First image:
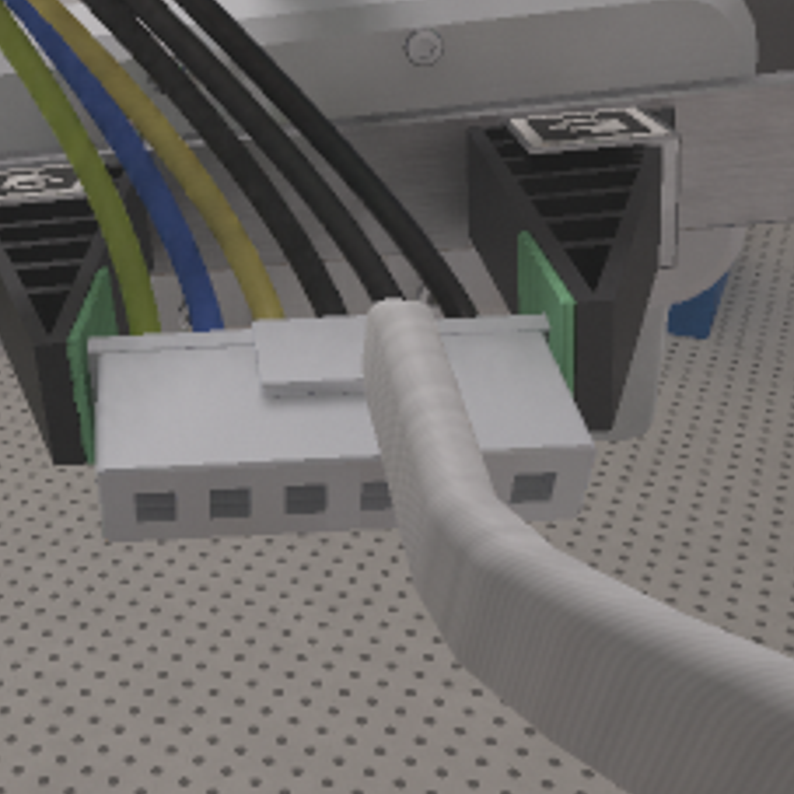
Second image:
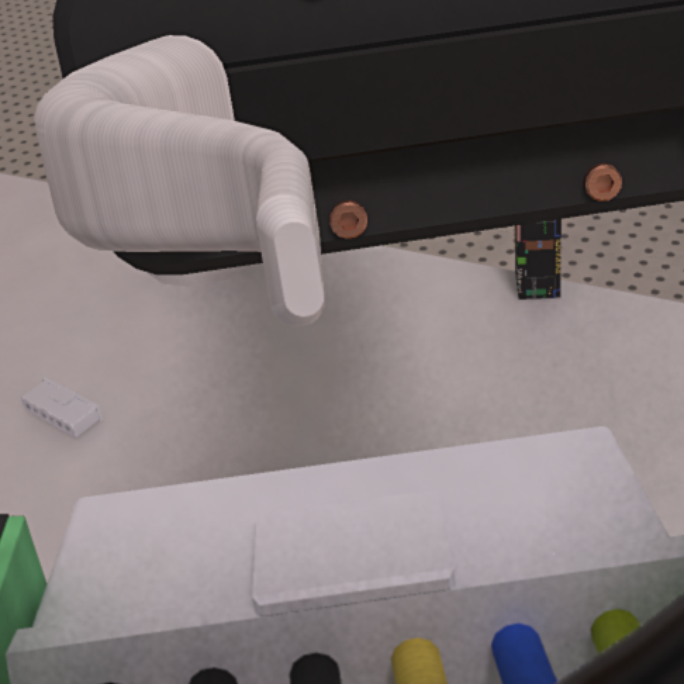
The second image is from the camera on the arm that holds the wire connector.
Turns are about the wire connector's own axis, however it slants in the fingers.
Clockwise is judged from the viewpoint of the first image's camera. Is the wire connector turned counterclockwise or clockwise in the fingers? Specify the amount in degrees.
6° clockwise
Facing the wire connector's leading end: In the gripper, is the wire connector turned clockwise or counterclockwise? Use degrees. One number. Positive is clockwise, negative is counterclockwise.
+6
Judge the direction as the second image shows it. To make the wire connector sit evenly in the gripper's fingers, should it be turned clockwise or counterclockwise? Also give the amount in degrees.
6° clockwise
